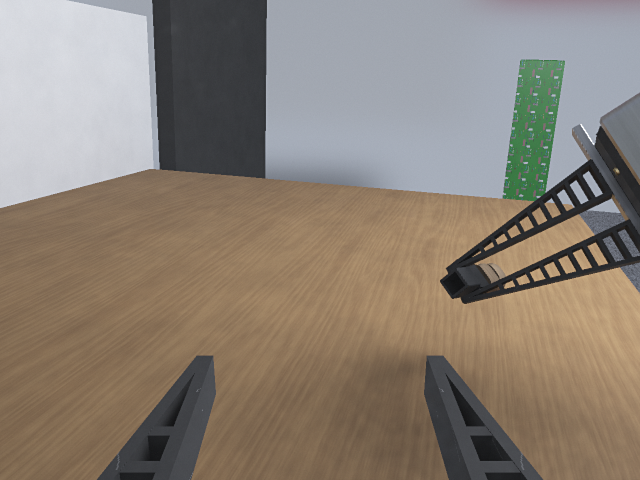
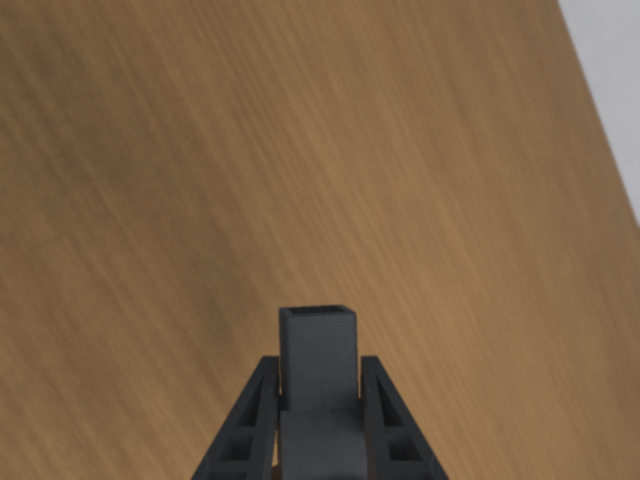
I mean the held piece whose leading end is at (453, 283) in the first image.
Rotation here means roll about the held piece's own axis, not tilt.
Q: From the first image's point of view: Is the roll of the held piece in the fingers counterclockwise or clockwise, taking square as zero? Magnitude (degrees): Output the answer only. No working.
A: Counterclockwise, 10°

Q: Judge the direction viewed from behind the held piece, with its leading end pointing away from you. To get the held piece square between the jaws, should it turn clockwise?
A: No
